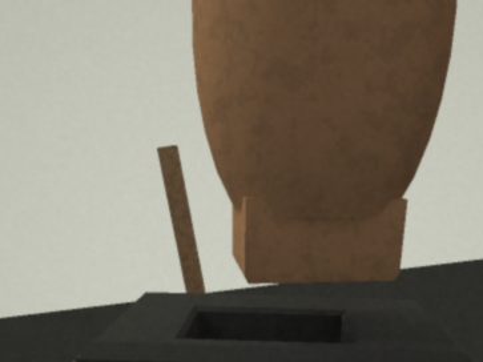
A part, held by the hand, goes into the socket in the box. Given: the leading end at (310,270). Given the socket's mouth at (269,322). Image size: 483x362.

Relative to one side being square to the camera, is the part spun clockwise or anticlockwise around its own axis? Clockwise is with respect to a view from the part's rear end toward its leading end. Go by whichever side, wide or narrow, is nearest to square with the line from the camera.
anticlockwise
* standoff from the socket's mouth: 11 mm
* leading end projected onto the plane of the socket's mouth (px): (308,322)
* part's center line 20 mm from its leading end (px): (316,164)

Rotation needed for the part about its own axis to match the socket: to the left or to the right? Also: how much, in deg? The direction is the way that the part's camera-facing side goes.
12° left

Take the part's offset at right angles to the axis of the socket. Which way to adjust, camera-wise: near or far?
Near.
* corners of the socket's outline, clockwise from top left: (198,306), (342,311), (355,342), (180,336)

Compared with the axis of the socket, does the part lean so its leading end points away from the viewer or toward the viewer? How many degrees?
3° away

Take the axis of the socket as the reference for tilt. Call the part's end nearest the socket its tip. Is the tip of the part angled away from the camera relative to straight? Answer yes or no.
yes
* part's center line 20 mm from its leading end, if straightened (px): (315,164)
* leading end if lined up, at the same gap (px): (270,270)
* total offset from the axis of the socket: 8 mm
